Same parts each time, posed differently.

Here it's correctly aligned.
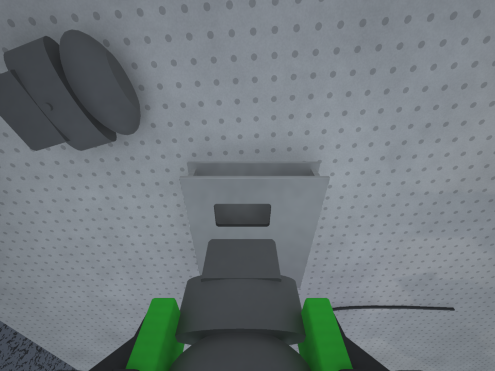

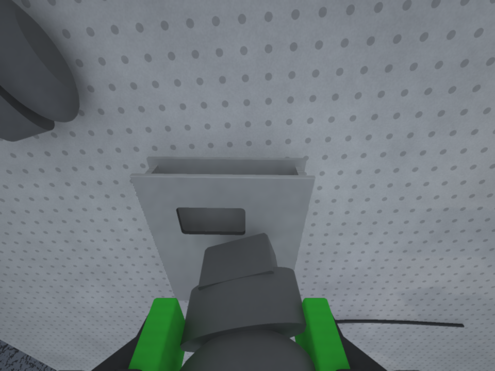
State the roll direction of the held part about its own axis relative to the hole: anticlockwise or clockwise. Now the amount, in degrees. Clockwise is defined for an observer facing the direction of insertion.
anticlockwise, 19.0°

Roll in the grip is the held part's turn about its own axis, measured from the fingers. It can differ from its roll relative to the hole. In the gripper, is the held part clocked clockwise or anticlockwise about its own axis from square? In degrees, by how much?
anticlockwise, 19.0°

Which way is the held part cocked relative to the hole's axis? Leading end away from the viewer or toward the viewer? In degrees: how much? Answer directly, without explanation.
away, 2.0°

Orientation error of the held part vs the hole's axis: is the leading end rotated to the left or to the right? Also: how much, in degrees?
left, 2.3°

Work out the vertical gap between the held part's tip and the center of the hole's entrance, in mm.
8 mm

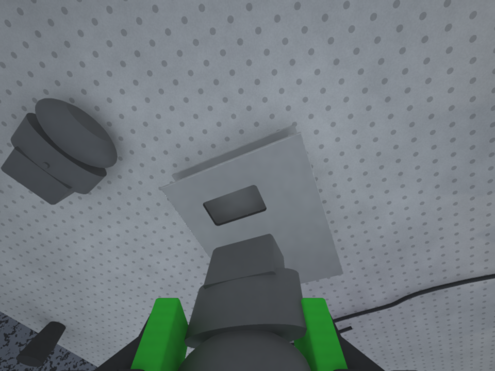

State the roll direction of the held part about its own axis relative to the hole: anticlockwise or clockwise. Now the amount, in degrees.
anticlockwise, 1.1°

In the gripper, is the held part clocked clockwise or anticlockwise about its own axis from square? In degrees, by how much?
anticlockwise, 24.5°

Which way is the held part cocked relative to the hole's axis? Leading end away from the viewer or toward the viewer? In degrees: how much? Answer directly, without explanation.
toward, 2.8°

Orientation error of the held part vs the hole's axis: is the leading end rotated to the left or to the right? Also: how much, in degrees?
right, 2.3°

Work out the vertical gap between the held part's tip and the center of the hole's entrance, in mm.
22 mm

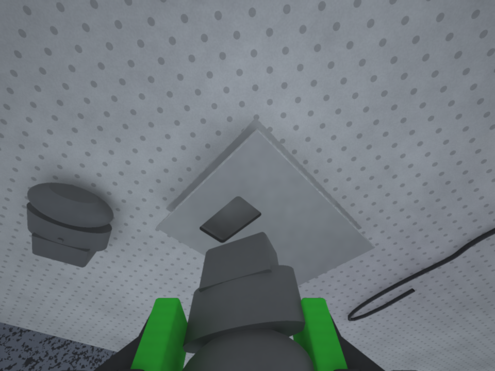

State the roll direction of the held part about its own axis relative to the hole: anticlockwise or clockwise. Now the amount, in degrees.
clockwise, 21.2°

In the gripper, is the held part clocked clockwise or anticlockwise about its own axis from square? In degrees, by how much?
anticlockwise, 24.3°

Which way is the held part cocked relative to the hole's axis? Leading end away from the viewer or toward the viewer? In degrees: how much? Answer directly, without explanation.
away, 1.7°

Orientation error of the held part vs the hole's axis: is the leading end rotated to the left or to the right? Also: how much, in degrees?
left, 0.5°

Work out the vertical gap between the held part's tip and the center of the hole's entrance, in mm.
16 mm

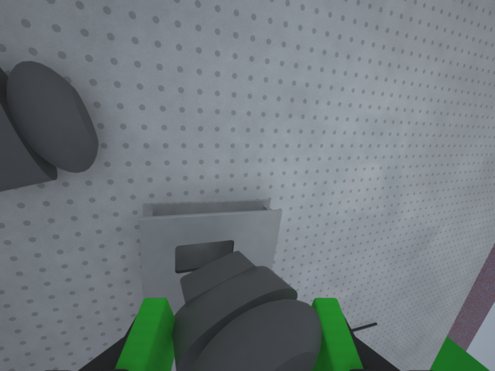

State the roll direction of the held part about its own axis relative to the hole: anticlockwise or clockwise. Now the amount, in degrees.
anticlockwise, 16.7°

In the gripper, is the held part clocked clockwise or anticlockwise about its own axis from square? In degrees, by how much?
anticlockwise, 16.4°

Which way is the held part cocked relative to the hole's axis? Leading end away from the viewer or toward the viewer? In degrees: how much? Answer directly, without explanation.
away, 14.1°

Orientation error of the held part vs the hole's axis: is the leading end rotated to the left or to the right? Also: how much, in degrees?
left, 7.5°

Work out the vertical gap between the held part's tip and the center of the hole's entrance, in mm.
17 mm

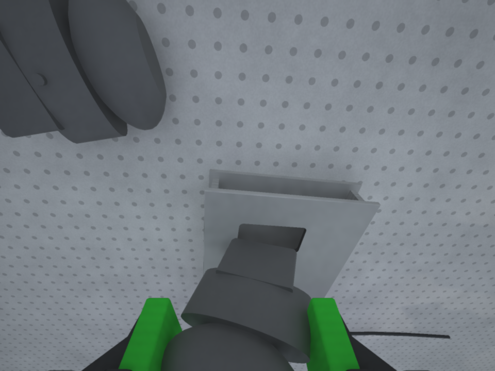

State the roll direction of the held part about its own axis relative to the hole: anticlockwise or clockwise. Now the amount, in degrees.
anticlockwise, 9.9°

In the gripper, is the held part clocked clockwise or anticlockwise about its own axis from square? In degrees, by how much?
anticlockwise, 2.4°

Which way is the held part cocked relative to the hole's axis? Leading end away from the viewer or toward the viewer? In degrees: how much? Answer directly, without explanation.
away, 6.9°

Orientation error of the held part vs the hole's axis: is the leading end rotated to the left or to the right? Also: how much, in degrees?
right, 18.2°

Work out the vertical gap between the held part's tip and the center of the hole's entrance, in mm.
5 mm

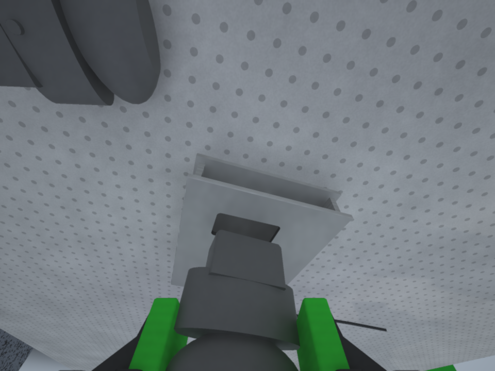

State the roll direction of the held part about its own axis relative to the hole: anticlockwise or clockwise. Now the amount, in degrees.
clockwise, 3.2°

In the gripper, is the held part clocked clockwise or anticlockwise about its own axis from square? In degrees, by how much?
clockwise, 20.2°

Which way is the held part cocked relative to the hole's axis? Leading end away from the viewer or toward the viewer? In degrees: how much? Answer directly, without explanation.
0.0°

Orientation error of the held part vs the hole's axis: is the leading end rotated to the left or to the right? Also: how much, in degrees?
right, 0.4°

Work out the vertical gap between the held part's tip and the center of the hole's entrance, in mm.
9 mm

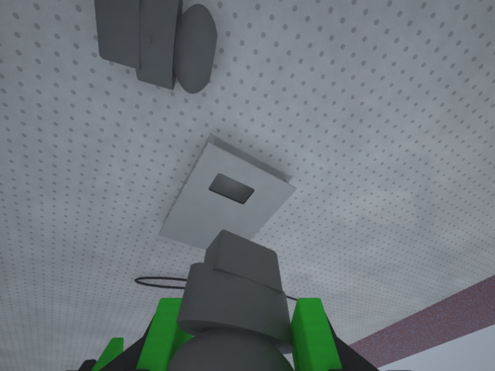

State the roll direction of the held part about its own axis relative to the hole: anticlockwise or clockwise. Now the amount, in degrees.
0.0°

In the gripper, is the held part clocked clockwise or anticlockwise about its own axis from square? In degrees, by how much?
clockwise, 31.8°

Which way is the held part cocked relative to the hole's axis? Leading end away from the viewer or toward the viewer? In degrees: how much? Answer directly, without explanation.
away, 2.1°

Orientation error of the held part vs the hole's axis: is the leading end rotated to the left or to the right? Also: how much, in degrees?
right, 3.7°

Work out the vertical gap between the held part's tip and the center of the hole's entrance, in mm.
65 mm
